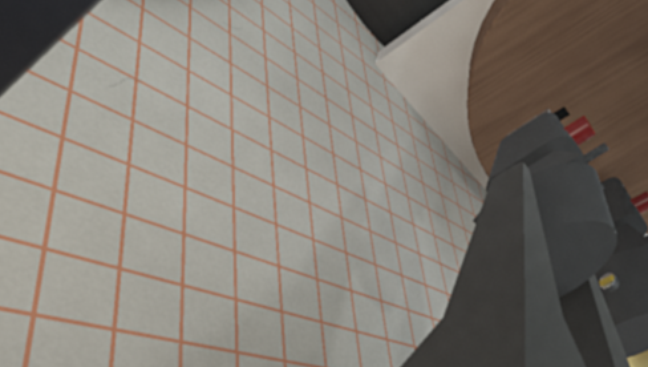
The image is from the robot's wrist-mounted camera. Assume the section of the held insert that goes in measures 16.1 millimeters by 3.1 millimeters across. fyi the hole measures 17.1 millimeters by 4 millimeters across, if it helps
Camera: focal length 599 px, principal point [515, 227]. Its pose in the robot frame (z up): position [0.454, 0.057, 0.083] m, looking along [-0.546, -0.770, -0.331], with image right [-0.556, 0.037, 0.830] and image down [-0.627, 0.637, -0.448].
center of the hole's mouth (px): [545, 123]
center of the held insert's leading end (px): [529, 125]
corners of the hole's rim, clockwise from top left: [521, 131], [564, 106], [570, 114], [528, 140]
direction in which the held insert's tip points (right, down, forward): [-0.02, -0.51, 0.86]
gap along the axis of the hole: 15 mm
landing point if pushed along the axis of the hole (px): [526, 103]
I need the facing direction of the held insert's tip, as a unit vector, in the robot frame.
[-0.14, -0.99, -0.07]
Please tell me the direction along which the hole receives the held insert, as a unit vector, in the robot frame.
[0.00, -1.00, 0.00]
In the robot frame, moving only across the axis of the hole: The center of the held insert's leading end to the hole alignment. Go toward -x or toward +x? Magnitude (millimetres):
10 mm -x
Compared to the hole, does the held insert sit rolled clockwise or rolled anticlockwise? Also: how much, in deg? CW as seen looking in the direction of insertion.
0 degrees
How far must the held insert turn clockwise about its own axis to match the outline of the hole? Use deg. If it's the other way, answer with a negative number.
0
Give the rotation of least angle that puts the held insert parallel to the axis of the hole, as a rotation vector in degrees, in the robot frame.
[-4, 0, 8]
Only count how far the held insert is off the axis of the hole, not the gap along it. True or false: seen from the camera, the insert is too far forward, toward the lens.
True
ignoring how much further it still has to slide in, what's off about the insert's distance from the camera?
it's too close
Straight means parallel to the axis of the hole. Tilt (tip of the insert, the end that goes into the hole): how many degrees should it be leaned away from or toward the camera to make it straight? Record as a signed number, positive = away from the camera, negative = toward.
-9°
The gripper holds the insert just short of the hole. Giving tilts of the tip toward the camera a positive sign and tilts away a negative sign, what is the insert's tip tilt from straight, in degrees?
-9°
